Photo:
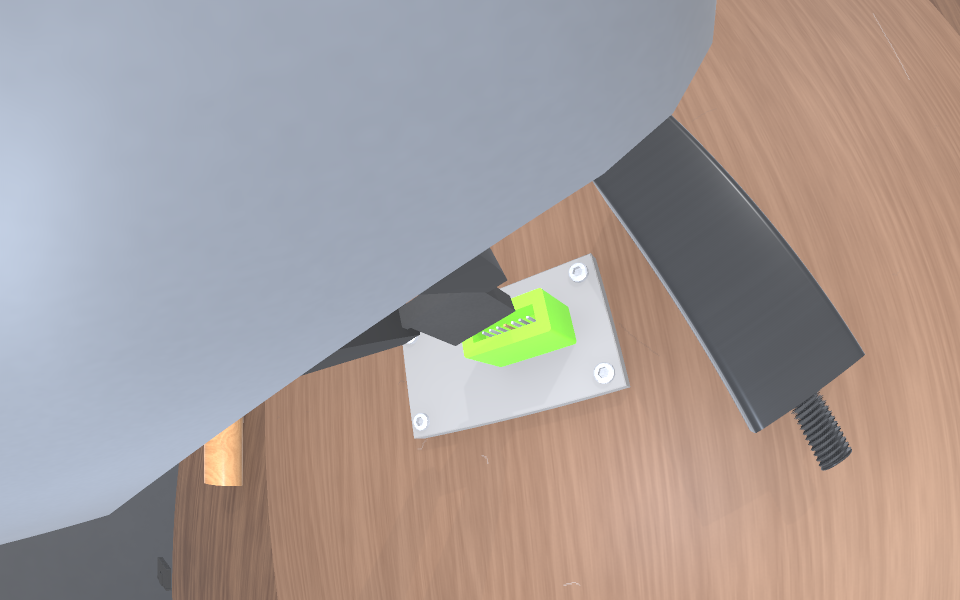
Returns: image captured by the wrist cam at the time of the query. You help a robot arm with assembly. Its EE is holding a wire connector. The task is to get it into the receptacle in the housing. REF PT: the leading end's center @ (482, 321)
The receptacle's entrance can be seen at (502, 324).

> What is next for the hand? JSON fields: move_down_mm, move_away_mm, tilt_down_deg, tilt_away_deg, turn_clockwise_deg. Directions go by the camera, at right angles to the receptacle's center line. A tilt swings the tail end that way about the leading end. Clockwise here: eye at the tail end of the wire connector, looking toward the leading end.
{"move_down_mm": -1.6, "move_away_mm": -1.0, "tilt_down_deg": 3, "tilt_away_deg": -4, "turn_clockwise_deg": 10}
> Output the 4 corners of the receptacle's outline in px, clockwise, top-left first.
(470, 326), (532, 303), (536, 321), (473, 343)
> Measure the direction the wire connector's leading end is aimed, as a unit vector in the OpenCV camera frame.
[0.55, 0.32, 0.77]
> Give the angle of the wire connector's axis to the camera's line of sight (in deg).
38
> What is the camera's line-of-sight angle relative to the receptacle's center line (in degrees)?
31
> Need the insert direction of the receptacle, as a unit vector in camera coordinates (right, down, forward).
[0.51, 0.25, 0.82]
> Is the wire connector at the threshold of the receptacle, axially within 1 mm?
no
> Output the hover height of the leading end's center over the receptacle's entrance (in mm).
8
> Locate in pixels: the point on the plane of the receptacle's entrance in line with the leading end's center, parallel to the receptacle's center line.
(497, 327)
